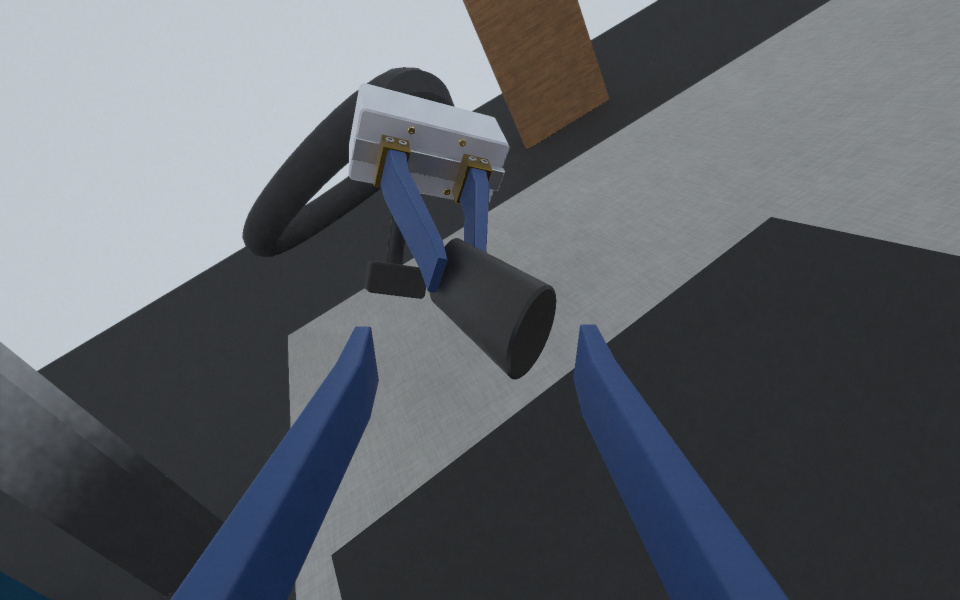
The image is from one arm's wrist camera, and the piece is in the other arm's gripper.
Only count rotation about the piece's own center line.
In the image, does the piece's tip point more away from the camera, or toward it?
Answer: toward
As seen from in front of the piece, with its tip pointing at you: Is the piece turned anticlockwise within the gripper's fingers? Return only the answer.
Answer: no
